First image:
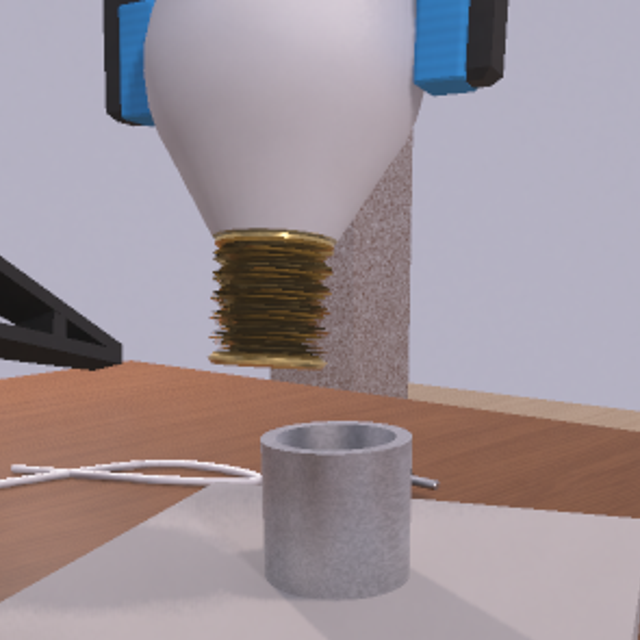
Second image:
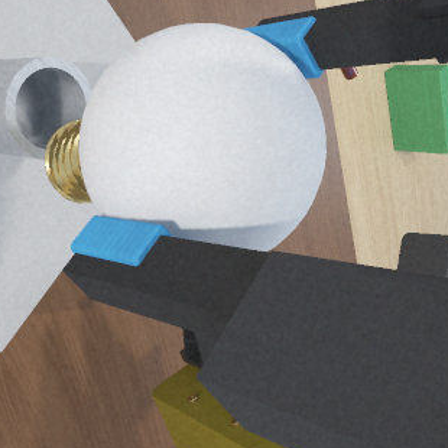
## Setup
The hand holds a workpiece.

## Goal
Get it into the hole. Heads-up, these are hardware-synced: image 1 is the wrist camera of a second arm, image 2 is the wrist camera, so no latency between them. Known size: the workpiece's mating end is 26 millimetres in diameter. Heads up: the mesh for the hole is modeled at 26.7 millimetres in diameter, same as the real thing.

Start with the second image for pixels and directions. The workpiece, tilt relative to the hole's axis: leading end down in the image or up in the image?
Down
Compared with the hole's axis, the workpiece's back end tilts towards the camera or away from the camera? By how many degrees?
8° towards
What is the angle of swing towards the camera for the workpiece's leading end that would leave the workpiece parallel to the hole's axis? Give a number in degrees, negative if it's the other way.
8
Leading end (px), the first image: [266, 366]
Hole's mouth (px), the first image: [335, 436]
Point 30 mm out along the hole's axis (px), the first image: [334, 297]
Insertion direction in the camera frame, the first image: [0.04, 0.95, 0.30]
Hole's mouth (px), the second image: [52, 108]
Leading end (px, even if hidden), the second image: [81, 161]
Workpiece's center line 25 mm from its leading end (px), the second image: [124, 156]
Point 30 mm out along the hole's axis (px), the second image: [110, 111]
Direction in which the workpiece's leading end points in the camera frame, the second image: [-0.64, 0.07, 0.77]
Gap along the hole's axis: 16.8 mm
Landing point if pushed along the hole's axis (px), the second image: [50, 157]
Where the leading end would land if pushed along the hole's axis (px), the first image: [269, 443]
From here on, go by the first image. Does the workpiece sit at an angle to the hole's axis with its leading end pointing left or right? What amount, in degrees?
5° left
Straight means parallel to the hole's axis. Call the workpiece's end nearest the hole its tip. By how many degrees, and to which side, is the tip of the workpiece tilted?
5° to the left
